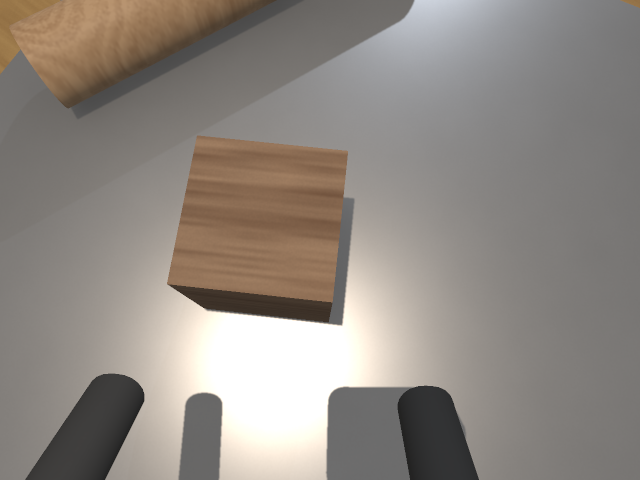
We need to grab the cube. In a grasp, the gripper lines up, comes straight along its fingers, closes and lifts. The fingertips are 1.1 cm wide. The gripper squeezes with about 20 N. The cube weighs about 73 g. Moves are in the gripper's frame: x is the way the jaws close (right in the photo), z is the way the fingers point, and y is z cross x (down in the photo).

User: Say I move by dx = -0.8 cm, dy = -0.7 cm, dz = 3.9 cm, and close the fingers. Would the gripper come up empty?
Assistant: Yes.

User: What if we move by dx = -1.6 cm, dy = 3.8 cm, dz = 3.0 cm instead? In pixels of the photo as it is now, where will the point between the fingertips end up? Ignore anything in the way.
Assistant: [233, 422]

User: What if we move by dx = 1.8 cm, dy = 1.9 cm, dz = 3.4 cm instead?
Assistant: [342, 367]

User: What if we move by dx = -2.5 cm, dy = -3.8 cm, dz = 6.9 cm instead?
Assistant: [217, 151]

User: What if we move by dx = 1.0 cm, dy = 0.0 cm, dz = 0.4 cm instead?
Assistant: [317, 386]

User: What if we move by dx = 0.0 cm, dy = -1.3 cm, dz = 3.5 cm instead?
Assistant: [284, 273]

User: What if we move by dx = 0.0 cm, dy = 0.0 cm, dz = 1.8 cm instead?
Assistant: [279, 347]
